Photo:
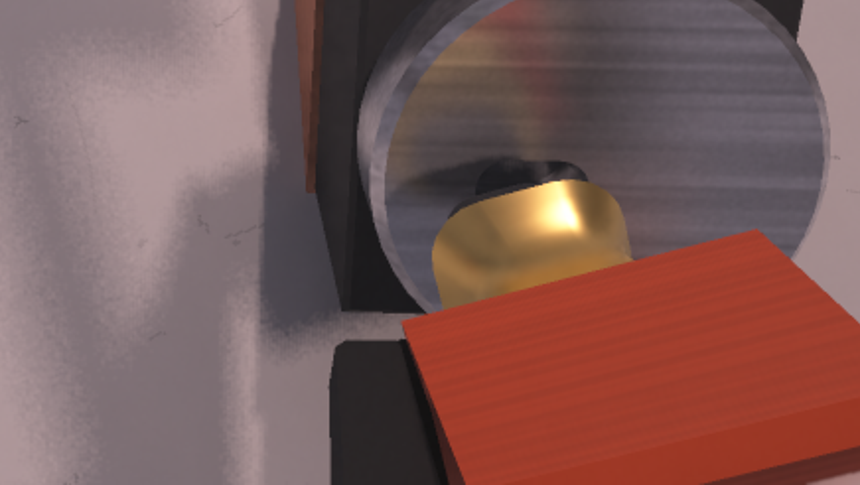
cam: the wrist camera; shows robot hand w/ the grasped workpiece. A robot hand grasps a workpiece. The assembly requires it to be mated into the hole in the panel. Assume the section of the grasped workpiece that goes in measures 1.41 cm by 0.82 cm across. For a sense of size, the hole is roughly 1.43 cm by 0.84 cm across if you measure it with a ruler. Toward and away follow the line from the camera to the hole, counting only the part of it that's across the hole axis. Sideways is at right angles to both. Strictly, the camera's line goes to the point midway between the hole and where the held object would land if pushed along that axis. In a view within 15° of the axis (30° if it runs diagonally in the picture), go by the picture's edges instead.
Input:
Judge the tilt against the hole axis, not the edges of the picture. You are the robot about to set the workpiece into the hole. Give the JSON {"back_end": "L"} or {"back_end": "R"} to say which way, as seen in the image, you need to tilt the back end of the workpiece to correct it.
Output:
{"back_end": "L"}

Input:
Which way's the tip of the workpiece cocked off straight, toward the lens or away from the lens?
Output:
Toward

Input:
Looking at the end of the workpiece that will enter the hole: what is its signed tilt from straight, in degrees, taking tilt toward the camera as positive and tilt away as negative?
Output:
2°

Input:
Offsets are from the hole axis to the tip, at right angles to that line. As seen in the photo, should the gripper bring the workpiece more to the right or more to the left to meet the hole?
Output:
It should bring it more to the right.

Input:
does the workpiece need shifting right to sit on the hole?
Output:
yes

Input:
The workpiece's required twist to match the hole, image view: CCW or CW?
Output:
CW

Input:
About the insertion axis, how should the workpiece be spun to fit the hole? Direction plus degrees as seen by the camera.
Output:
CW 17°

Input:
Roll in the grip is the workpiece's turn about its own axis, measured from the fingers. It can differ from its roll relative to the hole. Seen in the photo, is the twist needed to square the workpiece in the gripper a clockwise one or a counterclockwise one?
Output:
It's a clockwise twist.

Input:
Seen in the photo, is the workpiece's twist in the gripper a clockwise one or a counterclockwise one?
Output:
It's a counterclockwise twist.

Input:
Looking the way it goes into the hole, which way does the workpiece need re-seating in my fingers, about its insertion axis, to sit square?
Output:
Clockwise
